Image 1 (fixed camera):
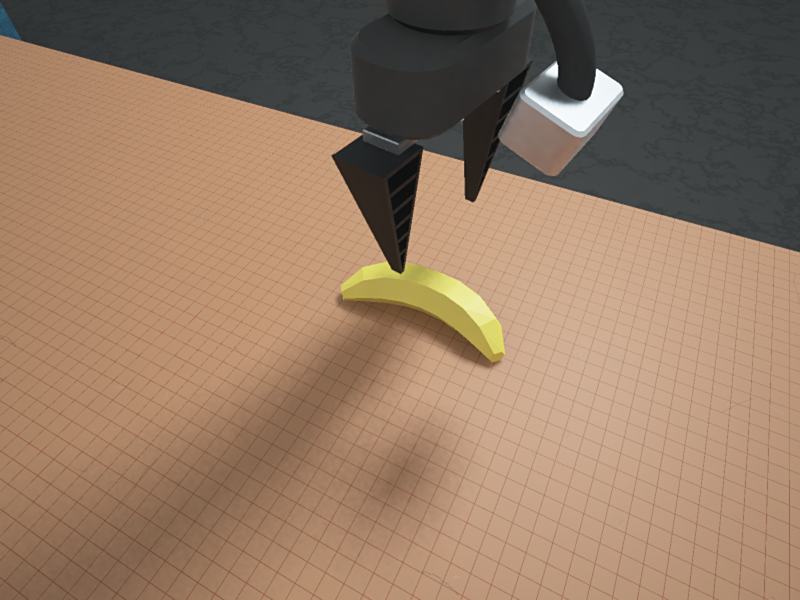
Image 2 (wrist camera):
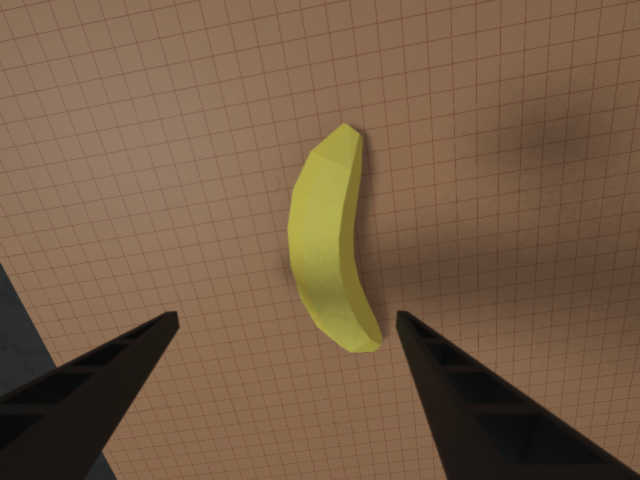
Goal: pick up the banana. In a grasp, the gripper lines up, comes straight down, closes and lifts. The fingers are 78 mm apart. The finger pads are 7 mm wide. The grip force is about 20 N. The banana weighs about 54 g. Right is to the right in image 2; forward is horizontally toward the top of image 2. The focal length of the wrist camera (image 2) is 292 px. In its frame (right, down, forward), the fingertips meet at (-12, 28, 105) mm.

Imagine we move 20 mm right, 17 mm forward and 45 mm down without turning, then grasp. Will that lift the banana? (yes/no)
yes

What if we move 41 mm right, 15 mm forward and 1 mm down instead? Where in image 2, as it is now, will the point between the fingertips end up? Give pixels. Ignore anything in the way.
(403, 278)

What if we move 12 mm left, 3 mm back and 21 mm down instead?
(265, 297)

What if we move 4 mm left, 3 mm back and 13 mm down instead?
(280, 307)

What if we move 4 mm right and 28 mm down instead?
(302, 284)

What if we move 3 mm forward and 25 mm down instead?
(292, 281)

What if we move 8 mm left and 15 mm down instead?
(272, 298)
